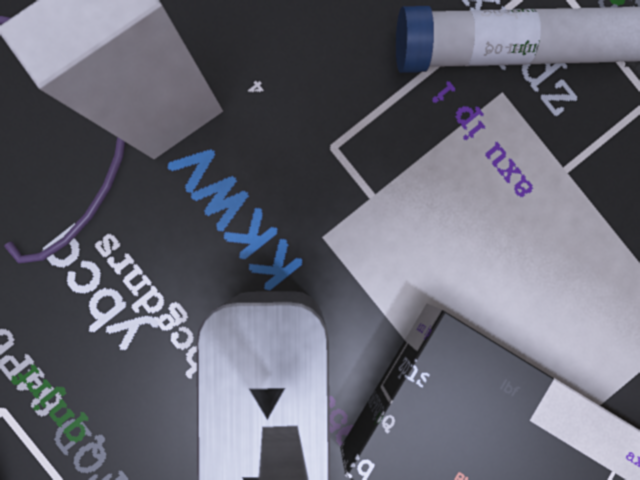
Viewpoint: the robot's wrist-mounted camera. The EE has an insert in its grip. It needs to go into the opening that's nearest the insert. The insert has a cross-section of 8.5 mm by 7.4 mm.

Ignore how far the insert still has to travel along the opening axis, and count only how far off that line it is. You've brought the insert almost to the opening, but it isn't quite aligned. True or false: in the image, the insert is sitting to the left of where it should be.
False

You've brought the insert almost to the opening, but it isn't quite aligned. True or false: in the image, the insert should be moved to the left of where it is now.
True

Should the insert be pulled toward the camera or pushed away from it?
pulled

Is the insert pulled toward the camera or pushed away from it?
pushed

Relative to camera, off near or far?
Far

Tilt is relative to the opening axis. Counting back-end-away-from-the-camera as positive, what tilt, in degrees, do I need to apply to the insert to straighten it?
5 degrees

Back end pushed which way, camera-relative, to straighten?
Away from the camera.

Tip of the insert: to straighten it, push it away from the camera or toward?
Toward

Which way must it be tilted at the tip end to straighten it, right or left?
right

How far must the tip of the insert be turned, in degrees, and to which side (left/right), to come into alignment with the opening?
3 degrees, right

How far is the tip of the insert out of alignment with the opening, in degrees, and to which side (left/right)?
3 degrees, left
